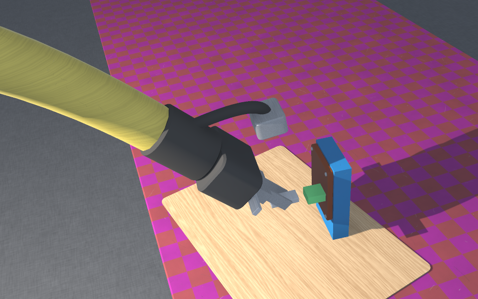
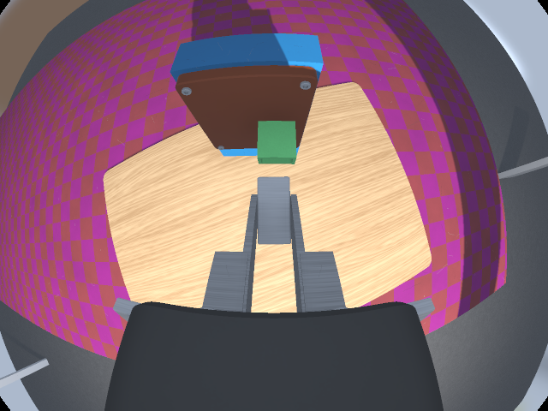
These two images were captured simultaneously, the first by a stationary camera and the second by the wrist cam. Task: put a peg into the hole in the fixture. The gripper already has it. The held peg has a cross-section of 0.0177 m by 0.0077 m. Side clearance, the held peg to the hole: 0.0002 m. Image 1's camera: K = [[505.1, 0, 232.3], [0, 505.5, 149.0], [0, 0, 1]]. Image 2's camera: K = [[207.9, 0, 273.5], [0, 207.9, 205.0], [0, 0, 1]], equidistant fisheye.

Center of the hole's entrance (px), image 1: [305, 195]
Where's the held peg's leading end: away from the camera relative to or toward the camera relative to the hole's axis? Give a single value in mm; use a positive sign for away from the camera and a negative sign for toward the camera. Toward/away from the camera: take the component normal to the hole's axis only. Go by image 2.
-1
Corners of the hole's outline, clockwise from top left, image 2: [260, 158], [293, 158], [291, 163], [261, 163]
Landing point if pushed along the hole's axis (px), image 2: [273, 160]
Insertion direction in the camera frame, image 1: [0.98, -0.19, 0.09]
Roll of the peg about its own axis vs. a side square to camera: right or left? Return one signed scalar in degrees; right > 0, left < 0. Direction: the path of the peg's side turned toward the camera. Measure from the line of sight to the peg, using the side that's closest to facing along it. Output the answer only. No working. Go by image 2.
0
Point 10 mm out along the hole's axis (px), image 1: [298, 197]
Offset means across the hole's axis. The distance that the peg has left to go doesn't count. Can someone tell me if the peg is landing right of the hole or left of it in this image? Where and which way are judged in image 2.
It's landing left of it.
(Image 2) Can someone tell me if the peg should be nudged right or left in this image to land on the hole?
It should be nudged right.
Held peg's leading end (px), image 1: [297, 195]
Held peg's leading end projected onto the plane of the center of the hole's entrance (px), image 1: [305, 193]
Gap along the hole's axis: 11 mm
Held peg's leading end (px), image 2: [273, 178]
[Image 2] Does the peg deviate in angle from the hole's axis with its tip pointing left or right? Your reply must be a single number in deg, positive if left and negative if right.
1
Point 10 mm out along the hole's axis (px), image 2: [276, 177]
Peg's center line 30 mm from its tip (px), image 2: [274, 232]
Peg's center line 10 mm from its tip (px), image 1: [289, 197]
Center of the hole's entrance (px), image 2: [276, 160]
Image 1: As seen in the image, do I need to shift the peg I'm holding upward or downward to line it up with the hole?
downward
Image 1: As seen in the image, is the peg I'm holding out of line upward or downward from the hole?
upward
